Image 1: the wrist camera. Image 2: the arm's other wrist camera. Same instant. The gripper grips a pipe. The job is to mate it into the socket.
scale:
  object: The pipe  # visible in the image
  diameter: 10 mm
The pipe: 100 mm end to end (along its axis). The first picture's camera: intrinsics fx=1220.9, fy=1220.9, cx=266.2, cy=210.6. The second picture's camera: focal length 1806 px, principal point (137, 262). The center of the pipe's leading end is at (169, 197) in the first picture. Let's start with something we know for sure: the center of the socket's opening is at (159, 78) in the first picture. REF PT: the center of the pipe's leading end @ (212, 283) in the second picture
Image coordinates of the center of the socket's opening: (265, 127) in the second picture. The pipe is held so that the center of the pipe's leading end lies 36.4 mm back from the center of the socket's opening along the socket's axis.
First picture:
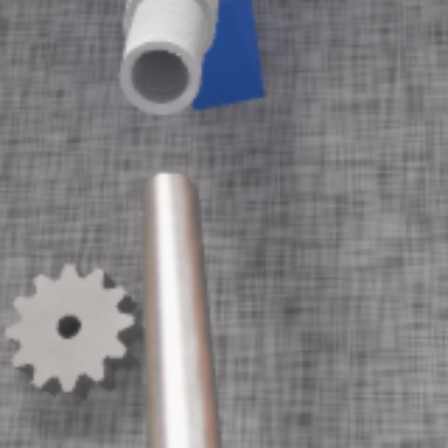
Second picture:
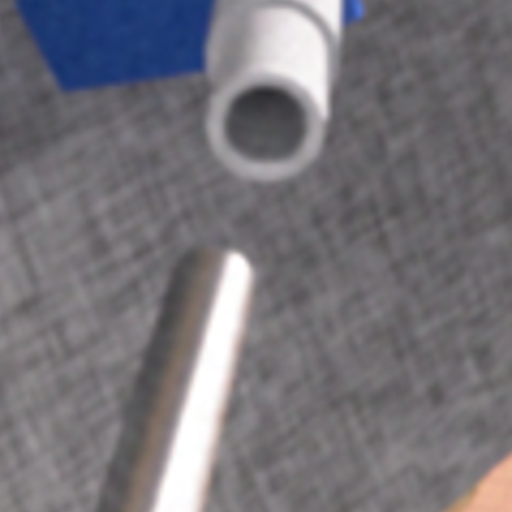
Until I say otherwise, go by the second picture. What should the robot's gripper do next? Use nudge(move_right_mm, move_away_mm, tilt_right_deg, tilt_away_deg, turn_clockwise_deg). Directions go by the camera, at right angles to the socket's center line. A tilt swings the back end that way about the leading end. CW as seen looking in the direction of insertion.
nudge(4.2, -5.9, 4, -7, 0)
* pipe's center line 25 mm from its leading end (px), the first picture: (175, 292)
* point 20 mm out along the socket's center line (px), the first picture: (151, 123)
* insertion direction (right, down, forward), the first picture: [0.00, -0.50, 0.87]
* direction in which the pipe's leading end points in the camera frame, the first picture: [-0.10, -0.59, 0.80]
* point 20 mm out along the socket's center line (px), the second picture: (259, 186)
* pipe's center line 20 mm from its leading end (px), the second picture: (184, 384)
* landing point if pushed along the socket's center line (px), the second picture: (229, 164)
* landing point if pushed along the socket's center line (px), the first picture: (182, 106)
